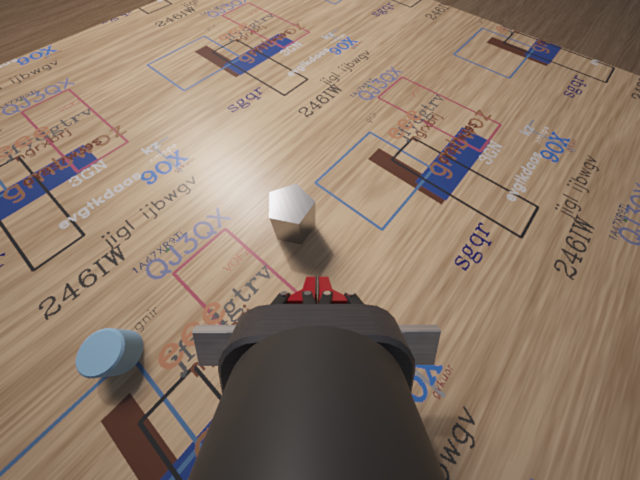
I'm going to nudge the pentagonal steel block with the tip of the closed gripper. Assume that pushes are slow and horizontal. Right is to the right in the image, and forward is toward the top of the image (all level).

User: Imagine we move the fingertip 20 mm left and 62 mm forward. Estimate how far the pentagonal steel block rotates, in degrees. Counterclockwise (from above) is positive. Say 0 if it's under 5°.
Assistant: 12

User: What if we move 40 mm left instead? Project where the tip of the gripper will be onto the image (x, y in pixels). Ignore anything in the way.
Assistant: (265, 289)
